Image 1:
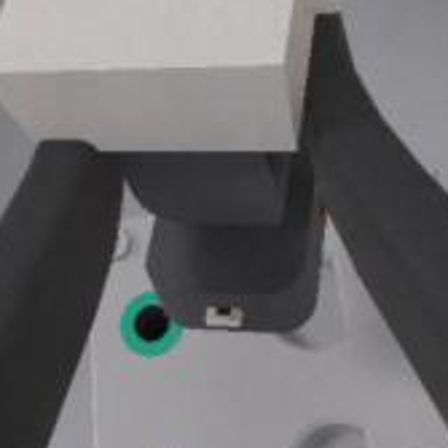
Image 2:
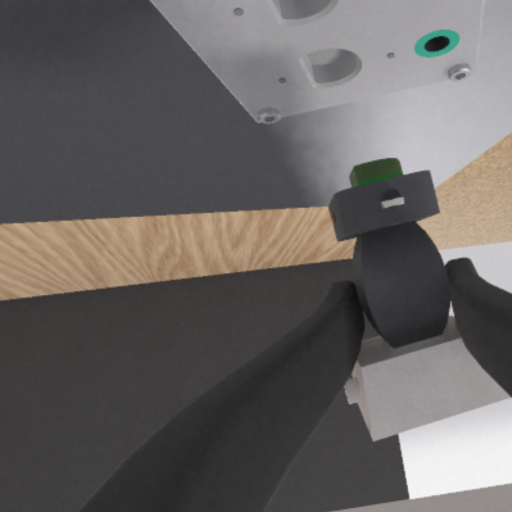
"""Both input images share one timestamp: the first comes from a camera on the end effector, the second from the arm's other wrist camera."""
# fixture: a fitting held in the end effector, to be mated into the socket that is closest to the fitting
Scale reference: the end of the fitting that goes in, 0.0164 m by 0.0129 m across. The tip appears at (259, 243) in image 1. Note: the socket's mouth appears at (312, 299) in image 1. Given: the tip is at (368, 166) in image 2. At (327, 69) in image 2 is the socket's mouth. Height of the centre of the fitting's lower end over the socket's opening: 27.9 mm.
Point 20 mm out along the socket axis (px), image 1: (301, 254)
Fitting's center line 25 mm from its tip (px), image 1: (224, 143)
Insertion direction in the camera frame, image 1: [0.19, 0.61, 0.77]
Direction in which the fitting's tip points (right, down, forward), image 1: [0.25, 0.74, 0.62]
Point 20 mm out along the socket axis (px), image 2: (340, 142)
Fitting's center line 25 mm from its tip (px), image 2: (392, 261)
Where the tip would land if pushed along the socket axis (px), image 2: (349, 63)
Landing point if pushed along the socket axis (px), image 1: (278, 306)

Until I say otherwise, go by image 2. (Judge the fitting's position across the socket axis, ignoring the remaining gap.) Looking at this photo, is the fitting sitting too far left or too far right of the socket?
It's sitting too far right.

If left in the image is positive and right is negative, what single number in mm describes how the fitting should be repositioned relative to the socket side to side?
+6.0 mm

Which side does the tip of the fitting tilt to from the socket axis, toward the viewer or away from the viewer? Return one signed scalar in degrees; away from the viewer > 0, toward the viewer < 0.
-11

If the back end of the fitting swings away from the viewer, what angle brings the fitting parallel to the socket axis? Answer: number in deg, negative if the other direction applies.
-11

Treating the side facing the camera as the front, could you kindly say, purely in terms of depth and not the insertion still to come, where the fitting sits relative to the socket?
In front of it

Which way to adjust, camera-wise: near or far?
Far.

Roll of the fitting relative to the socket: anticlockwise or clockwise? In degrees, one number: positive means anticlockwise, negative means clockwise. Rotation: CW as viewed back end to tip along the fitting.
-14

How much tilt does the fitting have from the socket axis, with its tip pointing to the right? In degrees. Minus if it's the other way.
-4

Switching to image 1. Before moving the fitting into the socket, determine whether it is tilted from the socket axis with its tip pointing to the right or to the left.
Right

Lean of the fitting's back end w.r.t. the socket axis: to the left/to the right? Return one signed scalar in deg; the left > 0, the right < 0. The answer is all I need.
2
